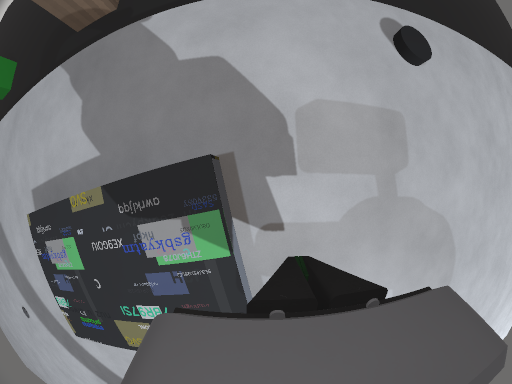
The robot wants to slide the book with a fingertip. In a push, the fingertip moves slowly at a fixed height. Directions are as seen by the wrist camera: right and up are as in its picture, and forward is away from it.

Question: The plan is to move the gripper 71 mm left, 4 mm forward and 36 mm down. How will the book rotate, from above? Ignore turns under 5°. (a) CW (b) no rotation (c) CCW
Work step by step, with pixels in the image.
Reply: The push goes from (297, 258) to (186, 304).
In the image, it goes mostly left.
The center of mass is at (115, 278). Projected to the push's height, it's at (112, 281).
The push's line passes below the center of mass.
Pushing left, below the center of mass, turns it clockwise.
Answer: a
